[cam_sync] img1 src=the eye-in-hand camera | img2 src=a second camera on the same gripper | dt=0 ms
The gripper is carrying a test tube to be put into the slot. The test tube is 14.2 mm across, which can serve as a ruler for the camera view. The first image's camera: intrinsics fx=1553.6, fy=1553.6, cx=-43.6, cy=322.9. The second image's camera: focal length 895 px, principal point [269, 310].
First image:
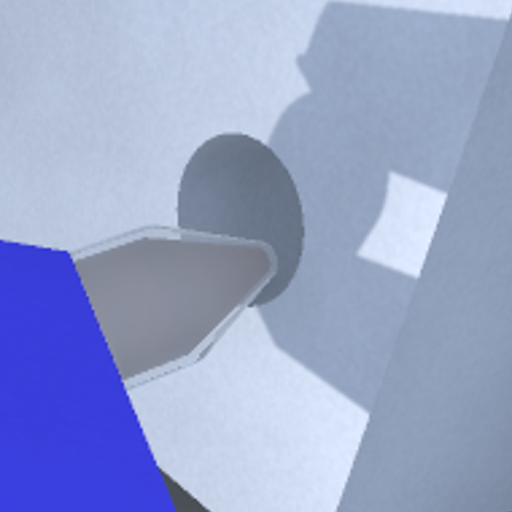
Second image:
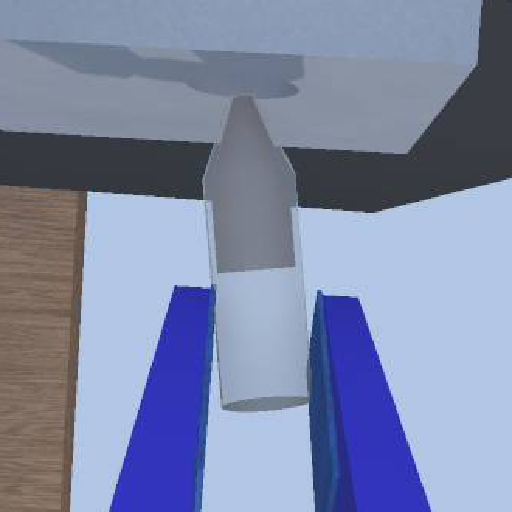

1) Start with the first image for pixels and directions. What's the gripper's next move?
Swing the test tube's tail end 6 degrees up in the image and 6 degrees toward the camera, pivoting on its tip. Shift the test tube 4.4 mm up in the image and 5.0 mm away from the camera. Then push it straight in.
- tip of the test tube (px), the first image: [265, 258]
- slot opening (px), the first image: [237, 220]
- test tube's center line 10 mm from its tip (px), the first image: [188, 287]
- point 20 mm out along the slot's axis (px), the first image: [89, 251]
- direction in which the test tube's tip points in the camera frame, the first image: [0.84, -0.30, 0.46]
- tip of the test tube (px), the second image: [242, 92]
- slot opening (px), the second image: [242, 87]
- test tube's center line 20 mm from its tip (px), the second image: [252, 224]
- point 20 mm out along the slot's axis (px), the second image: [234, 212]
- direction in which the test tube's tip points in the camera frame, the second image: [-0.08, -1.00, -0.05]
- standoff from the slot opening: 2.2 mm
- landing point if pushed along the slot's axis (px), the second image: [242, 78]
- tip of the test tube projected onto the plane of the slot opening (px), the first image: [281, 255]
